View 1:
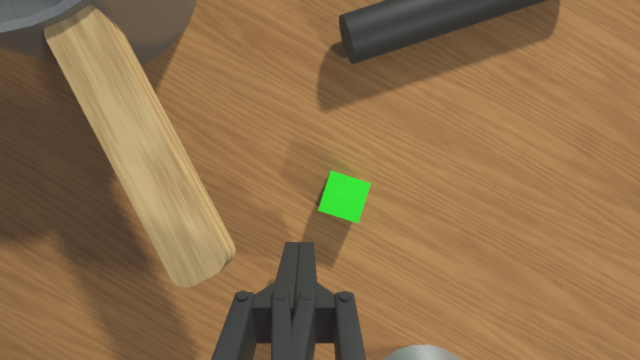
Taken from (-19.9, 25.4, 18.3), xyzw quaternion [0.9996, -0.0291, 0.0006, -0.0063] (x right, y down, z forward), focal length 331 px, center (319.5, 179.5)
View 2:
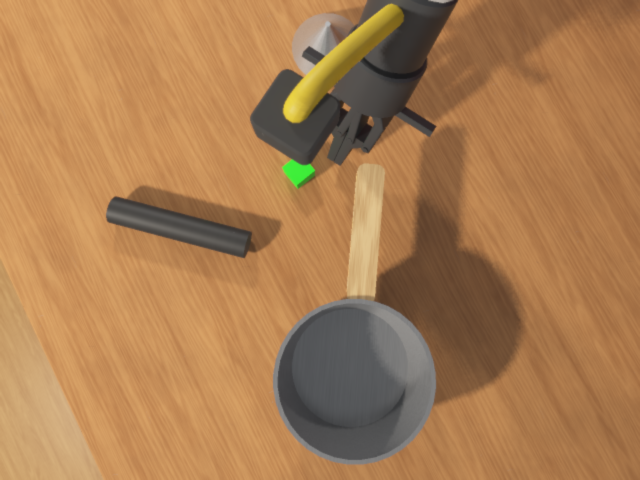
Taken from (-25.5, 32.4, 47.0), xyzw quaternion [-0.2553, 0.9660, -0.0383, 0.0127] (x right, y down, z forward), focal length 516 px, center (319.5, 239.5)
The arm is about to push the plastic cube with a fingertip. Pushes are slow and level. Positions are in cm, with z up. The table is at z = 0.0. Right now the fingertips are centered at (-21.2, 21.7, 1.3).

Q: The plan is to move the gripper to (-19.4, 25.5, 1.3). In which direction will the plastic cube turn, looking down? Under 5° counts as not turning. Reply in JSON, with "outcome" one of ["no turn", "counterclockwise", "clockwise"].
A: {"outcome": "clockwise"}
